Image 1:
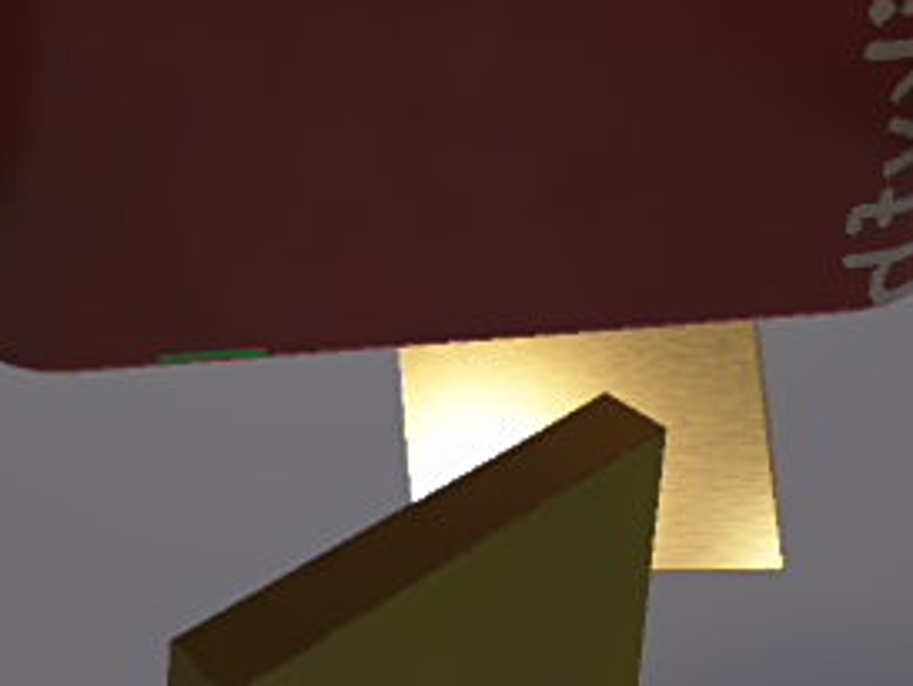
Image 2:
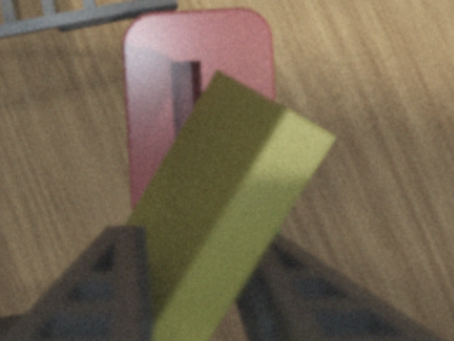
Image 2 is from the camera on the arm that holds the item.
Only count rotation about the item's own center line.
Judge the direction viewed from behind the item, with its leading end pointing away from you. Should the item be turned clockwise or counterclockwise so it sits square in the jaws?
Counterclockwise

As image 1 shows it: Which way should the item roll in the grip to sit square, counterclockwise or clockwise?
Clockwise

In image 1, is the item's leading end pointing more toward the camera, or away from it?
Toward

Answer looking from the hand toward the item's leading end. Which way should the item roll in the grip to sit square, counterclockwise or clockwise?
Counterclockwise

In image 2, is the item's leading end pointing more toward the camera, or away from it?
Away
